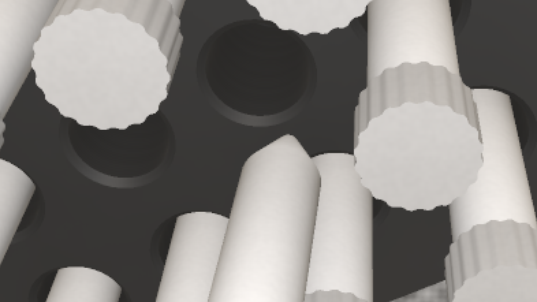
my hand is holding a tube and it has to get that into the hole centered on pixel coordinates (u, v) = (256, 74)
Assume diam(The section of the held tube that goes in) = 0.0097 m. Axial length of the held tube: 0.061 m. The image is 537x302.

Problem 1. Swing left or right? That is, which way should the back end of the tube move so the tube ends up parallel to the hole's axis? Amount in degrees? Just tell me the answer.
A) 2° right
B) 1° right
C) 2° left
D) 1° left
A
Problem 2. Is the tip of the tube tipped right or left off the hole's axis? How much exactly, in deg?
Right, 2°
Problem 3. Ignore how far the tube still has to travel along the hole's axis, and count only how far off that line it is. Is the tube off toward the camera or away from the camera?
away from the camera
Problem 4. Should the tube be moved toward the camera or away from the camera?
toward the camera
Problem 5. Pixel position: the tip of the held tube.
(288, 143)
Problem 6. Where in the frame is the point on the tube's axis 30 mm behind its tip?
(258, 293)
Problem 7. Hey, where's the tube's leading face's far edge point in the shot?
(287, 150)
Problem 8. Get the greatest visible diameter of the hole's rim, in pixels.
105 px
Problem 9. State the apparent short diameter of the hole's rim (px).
92 px
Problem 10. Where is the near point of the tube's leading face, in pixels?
(290, 135)
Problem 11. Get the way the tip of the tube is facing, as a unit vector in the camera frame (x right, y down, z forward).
[0.04, -0.56, 0.83]
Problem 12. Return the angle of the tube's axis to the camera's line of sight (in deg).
32°
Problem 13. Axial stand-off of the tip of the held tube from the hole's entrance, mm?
2.7 mm
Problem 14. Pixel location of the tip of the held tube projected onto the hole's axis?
(254, 85)
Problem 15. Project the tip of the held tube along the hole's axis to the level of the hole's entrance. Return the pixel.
(290, 131)
